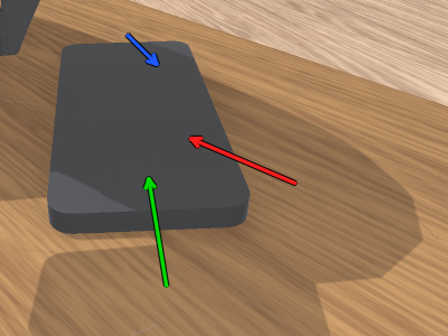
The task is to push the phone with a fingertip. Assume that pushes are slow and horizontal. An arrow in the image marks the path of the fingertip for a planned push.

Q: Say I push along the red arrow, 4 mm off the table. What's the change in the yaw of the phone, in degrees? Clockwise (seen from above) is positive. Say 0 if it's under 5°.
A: 11
